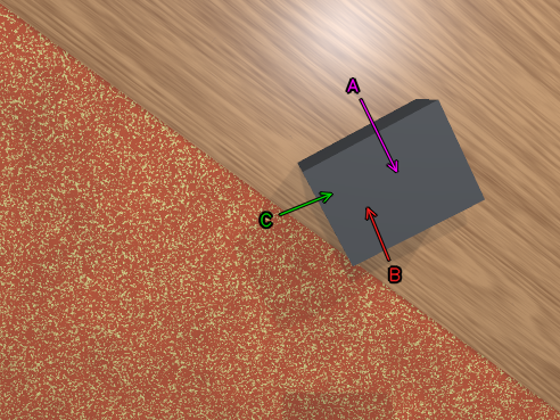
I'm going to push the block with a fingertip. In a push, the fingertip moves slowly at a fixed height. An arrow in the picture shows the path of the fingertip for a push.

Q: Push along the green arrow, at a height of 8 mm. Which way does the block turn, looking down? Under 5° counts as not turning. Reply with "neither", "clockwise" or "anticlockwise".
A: neither
